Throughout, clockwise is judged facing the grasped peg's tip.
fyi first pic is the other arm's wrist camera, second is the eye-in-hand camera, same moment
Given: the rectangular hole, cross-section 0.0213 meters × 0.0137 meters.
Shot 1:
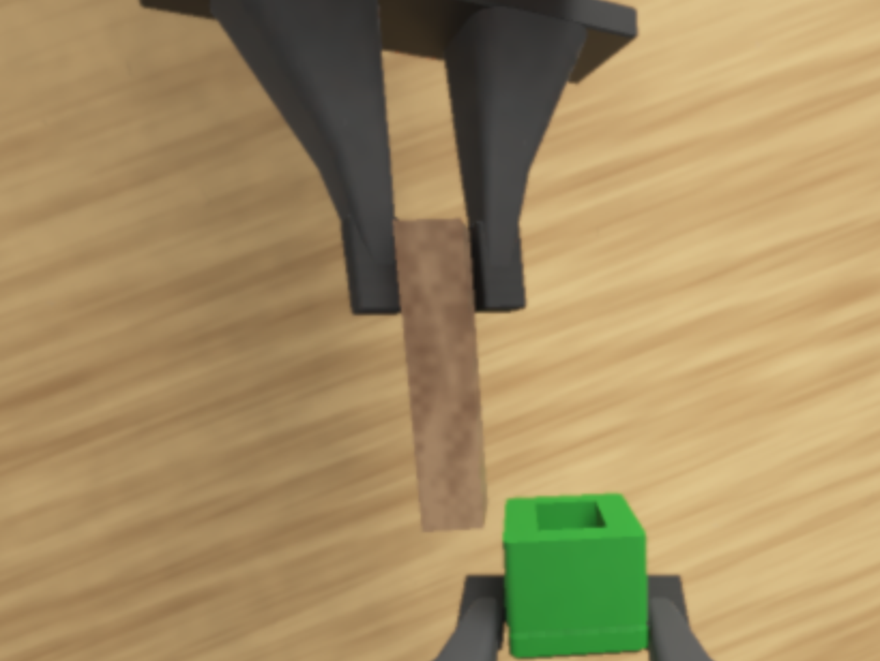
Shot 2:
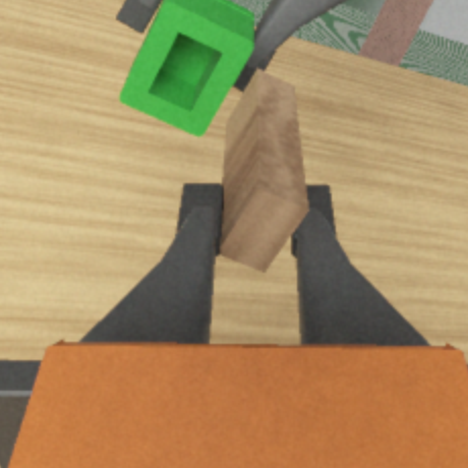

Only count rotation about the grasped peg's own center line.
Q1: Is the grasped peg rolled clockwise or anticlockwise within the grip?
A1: anticlockwise
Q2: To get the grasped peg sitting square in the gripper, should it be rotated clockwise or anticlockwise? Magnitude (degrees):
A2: clockwise, 27 deg
